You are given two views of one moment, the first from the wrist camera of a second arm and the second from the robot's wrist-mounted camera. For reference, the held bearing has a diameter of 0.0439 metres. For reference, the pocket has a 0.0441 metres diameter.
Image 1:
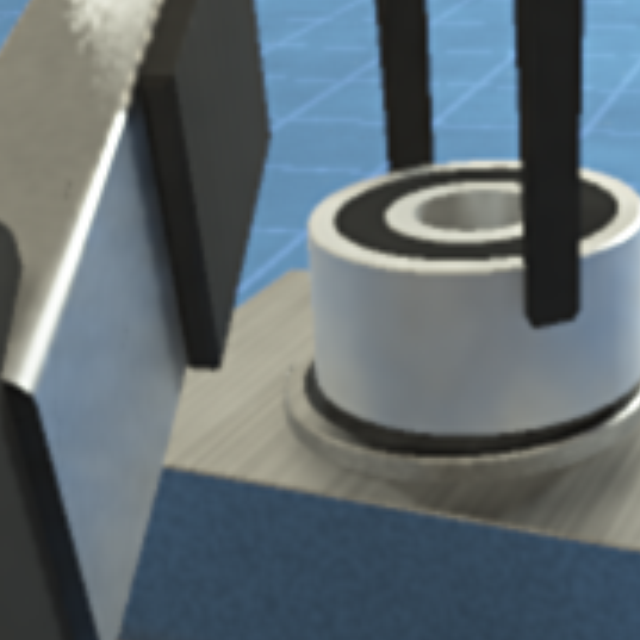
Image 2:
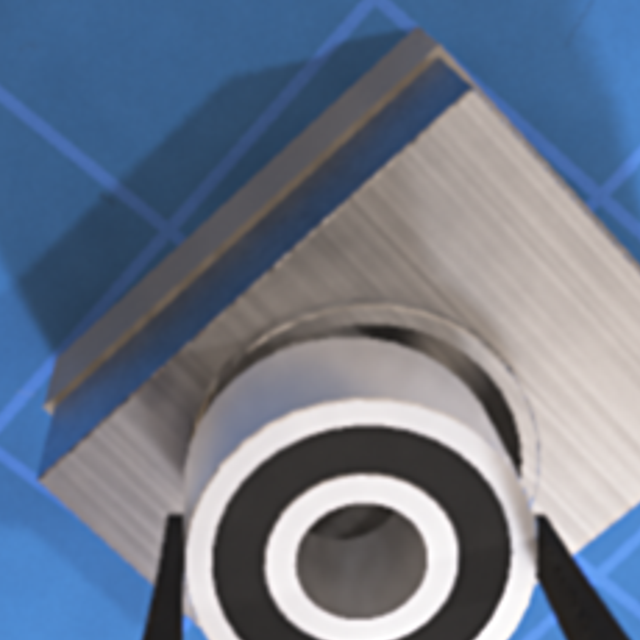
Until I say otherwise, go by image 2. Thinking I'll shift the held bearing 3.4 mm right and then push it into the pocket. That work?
Yes. It's already straight, so go ahead.
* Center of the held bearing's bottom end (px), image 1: (482, 356)
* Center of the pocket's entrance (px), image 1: (468, 368)
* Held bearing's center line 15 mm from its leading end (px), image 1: (478, 247)
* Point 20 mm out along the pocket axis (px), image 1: (462, 226)
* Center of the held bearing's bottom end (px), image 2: (342, 485)
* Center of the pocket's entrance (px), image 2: (364, 471)
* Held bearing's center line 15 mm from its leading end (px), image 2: (356, 541)
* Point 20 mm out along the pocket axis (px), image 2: (383, 544)
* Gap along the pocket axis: 2.9 mm
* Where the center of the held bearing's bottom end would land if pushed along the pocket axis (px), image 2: (340, 476)
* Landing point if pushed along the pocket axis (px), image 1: (483, 377)
